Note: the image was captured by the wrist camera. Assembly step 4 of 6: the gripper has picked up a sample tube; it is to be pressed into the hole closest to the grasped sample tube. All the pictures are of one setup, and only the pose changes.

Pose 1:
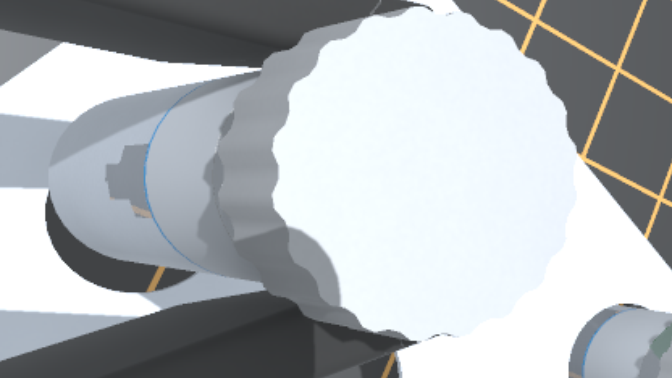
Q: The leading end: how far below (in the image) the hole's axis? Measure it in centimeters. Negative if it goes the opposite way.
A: -0.59

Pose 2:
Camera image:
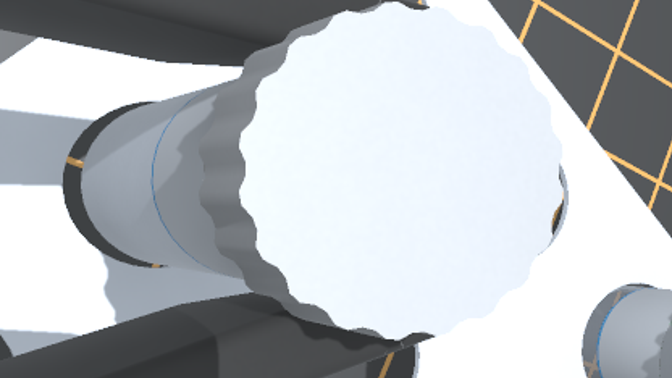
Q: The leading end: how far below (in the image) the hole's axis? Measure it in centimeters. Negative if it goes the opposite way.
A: 0.00

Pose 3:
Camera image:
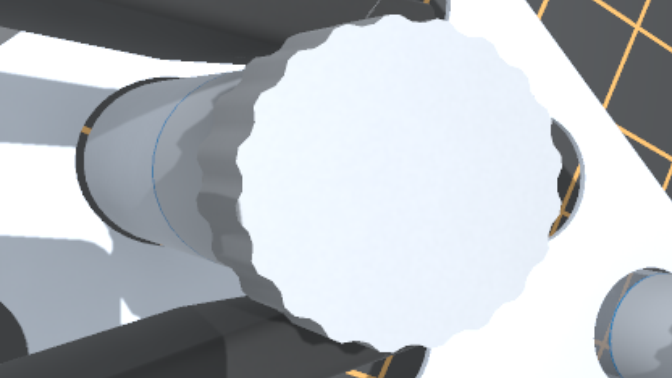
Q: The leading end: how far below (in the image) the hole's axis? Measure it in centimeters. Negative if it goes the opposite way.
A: 0.00

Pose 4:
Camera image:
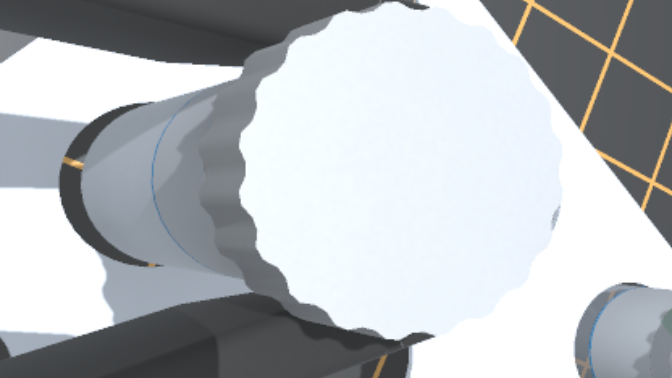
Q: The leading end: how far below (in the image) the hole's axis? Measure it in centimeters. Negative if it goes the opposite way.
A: 0.00

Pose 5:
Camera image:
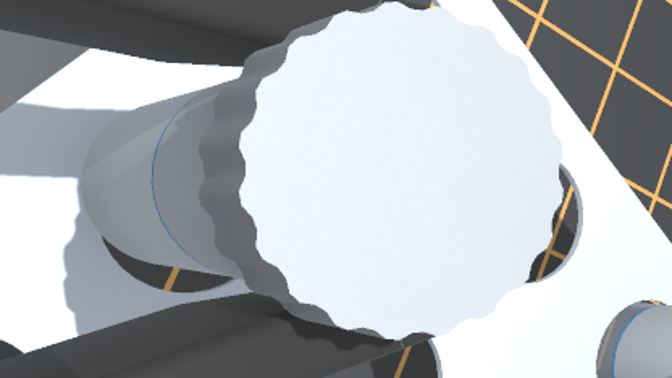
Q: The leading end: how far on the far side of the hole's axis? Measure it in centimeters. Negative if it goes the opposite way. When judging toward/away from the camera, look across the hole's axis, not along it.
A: -0.40

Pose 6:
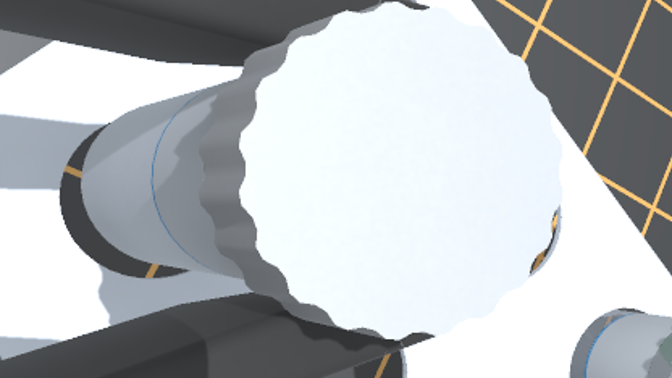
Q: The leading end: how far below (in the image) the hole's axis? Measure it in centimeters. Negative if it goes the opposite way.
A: -0.21

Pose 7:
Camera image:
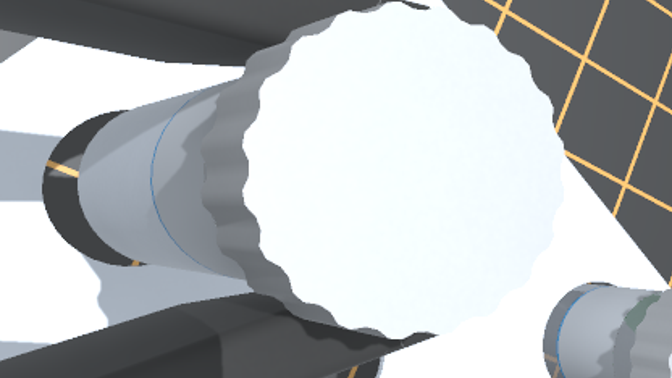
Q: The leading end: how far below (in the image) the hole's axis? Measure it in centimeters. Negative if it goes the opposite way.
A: -0.04

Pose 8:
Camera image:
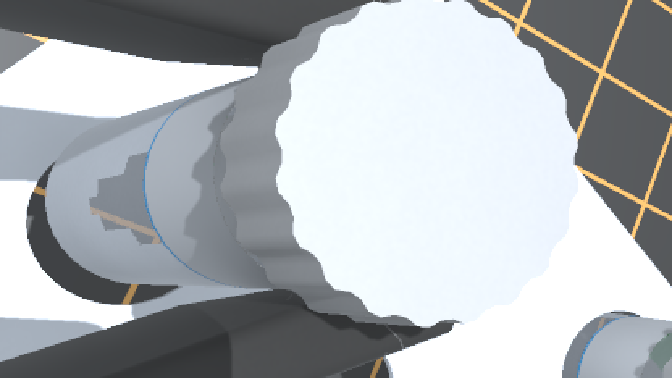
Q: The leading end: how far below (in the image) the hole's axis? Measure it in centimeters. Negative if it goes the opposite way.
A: -0.36
